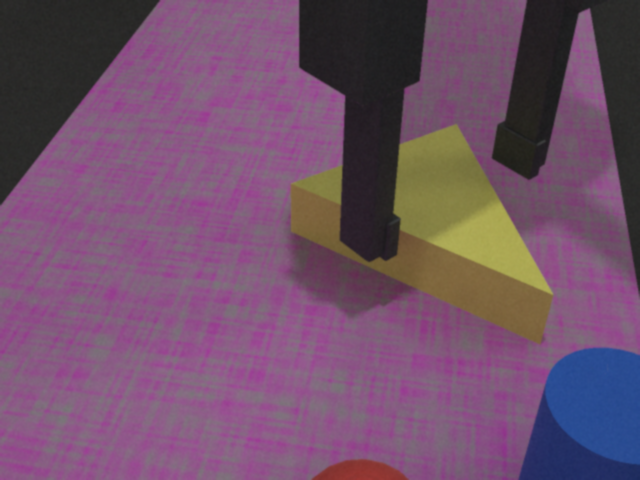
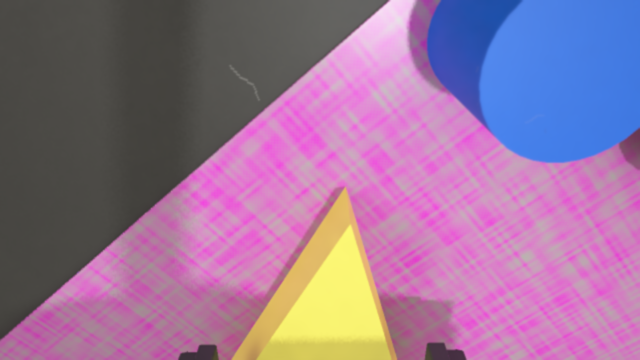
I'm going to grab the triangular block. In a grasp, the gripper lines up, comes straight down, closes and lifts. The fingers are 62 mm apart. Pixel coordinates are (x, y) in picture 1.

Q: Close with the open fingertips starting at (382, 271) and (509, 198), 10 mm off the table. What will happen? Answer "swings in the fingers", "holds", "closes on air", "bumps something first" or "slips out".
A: holds
